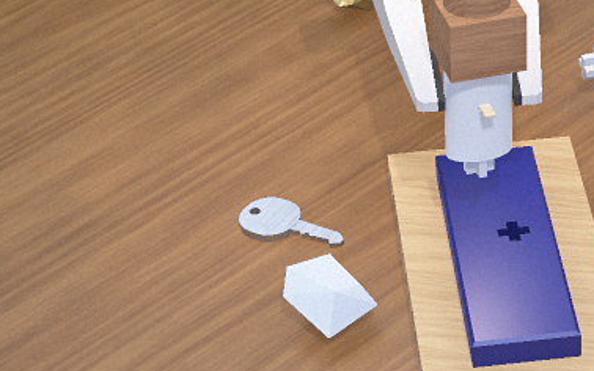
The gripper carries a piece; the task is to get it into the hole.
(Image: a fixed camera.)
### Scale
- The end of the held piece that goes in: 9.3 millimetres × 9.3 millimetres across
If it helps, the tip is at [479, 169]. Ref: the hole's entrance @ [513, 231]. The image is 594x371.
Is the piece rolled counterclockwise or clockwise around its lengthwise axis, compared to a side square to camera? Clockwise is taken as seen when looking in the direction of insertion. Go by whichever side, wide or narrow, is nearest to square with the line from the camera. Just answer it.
Counterclockwise

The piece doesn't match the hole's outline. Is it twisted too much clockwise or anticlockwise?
anticlockwise

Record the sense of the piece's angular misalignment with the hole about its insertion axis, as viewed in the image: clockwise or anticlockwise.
anticlockwise
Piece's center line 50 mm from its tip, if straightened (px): [473, 37]
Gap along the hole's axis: 25 mm
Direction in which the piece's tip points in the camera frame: [0.03, 0.84, 0.55]

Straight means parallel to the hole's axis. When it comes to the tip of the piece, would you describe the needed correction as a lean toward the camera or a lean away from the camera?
Away

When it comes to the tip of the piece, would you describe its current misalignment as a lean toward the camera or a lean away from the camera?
Toward
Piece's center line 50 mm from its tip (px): [477, 33]
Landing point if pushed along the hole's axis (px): [481, 231]

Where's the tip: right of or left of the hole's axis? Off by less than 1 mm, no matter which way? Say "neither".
Left

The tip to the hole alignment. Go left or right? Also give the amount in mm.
Right, 10 mm

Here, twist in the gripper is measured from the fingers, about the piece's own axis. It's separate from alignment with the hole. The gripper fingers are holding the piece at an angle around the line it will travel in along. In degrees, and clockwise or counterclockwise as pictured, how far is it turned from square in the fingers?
11 degrees, counterclockwise

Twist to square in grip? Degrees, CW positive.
+11°
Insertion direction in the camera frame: [0.05, 0.81, 0.58]
